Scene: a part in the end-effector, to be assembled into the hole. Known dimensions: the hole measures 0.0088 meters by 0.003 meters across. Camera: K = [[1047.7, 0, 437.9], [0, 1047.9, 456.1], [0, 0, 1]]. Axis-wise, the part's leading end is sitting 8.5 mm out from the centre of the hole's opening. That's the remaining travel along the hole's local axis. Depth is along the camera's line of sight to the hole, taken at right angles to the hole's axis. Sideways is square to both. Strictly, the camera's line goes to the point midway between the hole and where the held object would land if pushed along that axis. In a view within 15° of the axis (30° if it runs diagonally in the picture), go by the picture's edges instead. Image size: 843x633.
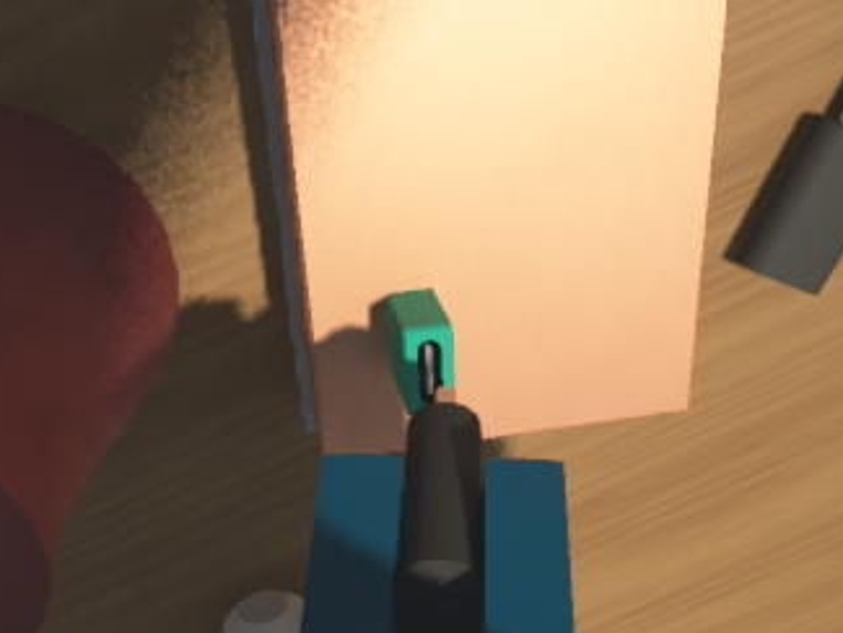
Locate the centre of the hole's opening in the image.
[430, 372]

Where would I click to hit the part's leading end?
[445, 413]

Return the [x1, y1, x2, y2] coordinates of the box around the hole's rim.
[417, 339, 443, 404]

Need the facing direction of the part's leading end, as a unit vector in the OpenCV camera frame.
[0.03, -0.65, 0.76]

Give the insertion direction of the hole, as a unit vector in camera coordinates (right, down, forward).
[-0.20, -0.51, 0.84]

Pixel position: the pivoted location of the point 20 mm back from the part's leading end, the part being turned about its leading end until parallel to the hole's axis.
[487, 508]

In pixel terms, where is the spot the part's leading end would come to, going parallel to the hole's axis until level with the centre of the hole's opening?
[430, 380]

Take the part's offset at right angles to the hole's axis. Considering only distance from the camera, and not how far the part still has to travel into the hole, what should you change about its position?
Move it closer to the camera

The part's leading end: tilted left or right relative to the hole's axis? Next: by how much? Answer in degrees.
15.6 degrees right

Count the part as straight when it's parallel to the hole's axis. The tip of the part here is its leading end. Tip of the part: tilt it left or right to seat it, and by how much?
Left by 15.6°

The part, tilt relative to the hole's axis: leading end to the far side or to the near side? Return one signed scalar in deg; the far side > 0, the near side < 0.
-4.2

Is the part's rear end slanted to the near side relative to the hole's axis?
No
